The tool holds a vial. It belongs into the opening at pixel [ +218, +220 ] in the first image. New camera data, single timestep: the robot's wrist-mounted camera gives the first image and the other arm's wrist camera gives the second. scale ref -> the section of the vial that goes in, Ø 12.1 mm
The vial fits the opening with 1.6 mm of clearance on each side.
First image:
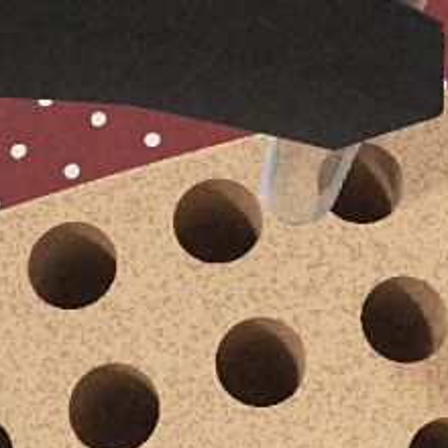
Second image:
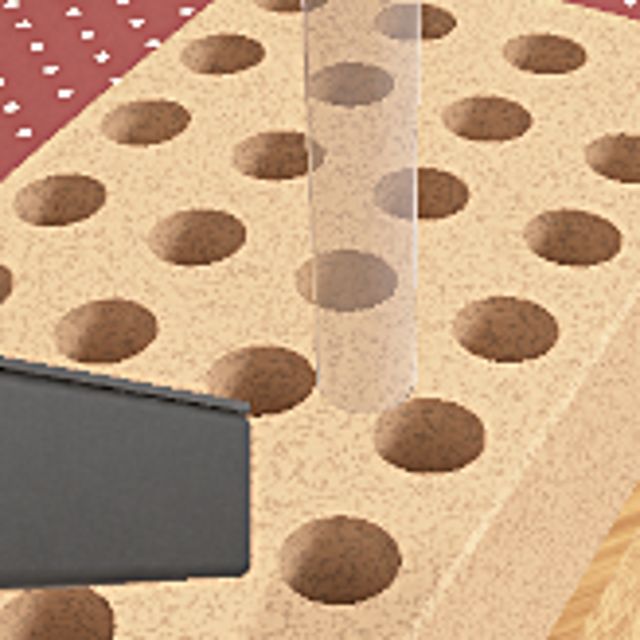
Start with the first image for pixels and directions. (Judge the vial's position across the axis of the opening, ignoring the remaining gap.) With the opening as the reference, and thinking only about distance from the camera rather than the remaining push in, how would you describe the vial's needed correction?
Closer to the camera
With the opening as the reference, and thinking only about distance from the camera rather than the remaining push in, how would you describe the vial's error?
Further from the camera than the target
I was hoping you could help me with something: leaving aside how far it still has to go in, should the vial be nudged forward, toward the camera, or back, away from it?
forward
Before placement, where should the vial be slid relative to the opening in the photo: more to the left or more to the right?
It should be slid more to the left.
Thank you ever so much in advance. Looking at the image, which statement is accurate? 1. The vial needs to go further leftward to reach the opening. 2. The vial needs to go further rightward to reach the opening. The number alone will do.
1
